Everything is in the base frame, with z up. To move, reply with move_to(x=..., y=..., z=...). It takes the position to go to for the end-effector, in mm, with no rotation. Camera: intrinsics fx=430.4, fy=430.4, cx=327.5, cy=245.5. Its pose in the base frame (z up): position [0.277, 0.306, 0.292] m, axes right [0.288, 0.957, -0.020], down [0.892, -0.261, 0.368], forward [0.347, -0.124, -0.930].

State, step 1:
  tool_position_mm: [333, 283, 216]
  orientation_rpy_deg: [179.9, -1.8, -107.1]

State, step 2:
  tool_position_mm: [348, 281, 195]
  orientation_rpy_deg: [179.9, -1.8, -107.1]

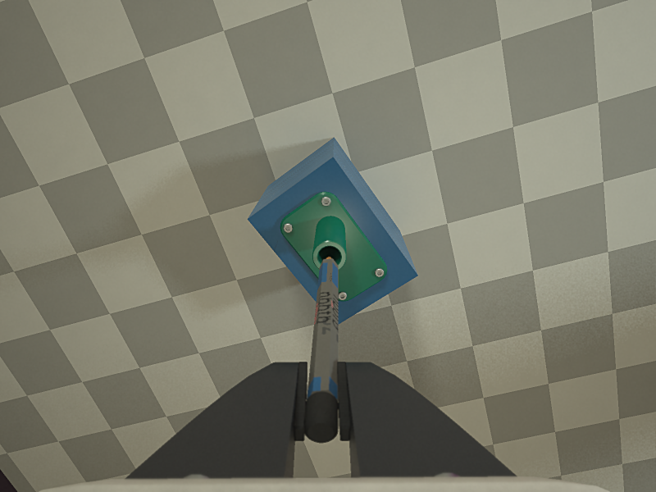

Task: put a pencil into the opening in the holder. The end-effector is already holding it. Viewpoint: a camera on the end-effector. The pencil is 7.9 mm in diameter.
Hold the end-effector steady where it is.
move_to(x=348, y=281, z=195)
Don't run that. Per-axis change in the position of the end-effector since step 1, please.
[15, -2, -21]
